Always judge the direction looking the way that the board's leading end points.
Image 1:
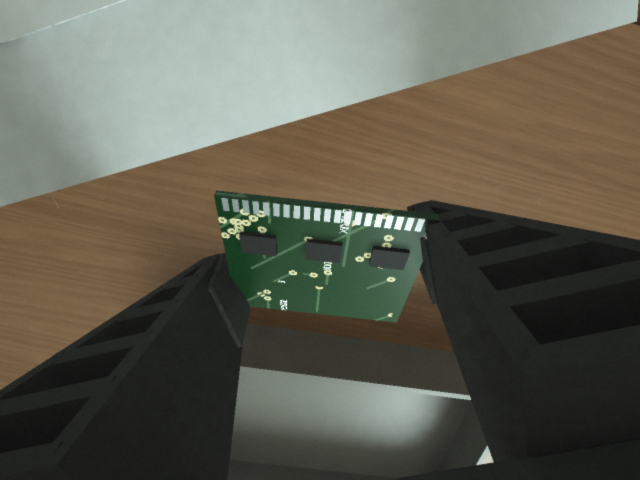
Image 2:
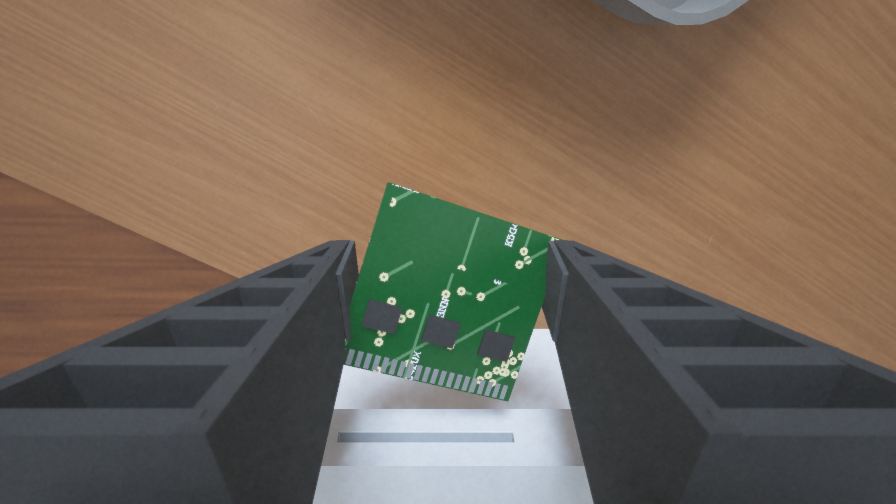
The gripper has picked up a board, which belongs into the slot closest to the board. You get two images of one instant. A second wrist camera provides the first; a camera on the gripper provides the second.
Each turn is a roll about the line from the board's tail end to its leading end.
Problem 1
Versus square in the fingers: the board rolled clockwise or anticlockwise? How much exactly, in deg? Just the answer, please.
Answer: anticlockwise, 12 deg
